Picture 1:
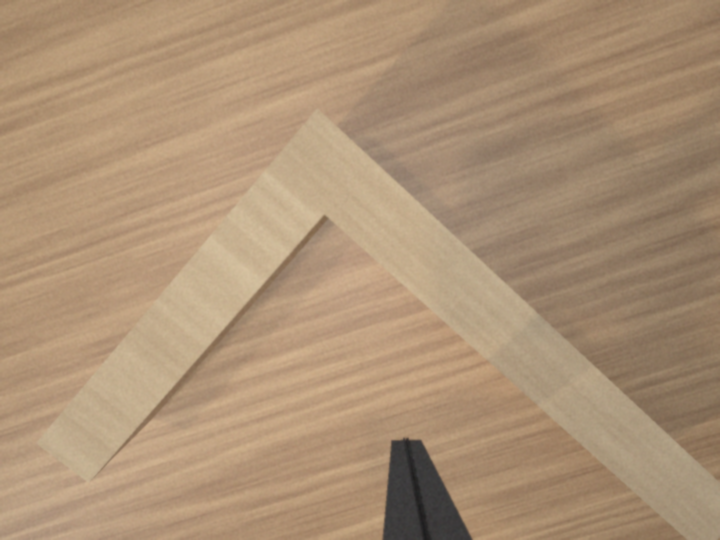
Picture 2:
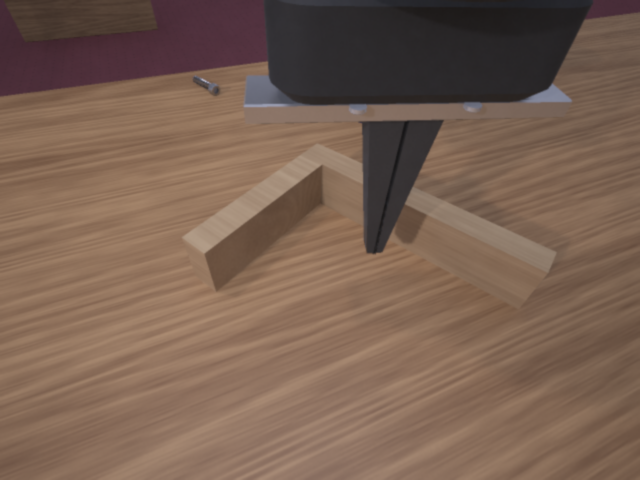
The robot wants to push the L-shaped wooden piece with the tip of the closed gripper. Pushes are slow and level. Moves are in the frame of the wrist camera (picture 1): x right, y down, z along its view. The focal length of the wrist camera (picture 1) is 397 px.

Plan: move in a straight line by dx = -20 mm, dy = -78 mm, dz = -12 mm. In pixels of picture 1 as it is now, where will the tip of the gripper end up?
[320, 113]

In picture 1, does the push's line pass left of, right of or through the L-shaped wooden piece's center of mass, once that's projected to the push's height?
Left of it

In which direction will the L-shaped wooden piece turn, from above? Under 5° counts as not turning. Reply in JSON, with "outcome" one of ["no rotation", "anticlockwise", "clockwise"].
{"outcome": "clockwise"}
